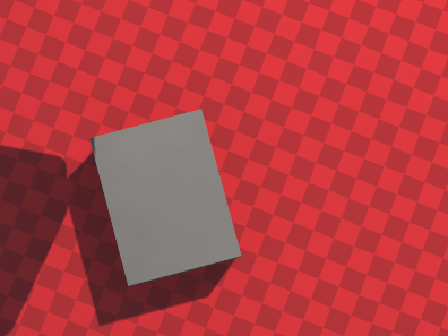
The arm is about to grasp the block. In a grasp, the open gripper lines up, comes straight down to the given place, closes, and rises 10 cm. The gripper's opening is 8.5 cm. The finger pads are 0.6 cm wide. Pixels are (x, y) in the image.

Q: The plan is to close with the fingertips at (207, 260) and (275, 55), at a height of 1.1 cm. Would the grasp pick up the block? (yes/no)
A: no
